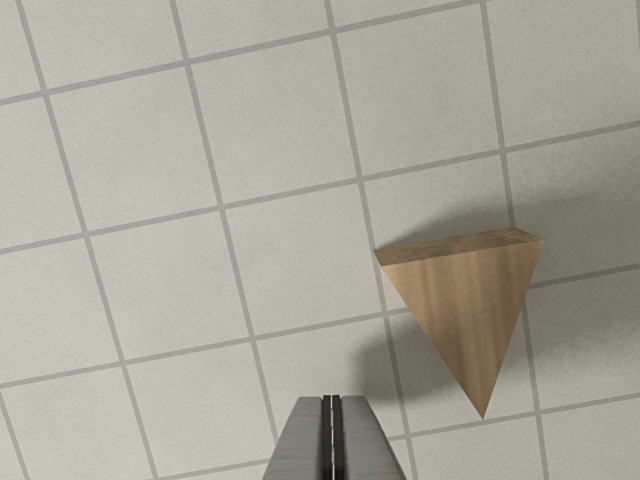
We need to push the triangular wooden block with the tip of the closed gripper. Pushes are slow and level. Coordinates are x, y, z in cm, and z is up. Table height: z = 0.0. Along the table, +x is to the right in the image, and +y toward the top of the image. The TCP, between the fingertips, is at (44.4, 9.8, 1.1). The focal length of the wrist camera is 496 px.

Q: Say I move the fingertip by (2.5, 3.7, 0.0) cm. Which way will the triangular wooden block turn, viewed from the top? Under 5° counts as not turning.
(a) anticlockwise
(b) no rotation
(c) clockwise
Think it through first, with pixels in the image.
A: The push goes from (332, 423) to (455, 261).
In the image, it goes mostly up.
The center of mass is at (458, 299). Projected to the push's height, it's at (461, 302).
The push's line passes left of the center of mass.
Pushing up, left of the center of mass, turns it clockwise.
Answer: c

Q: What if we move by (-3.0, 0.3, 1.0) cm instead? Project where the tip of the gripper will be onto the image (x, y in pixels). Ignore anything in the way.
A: (180, 435)
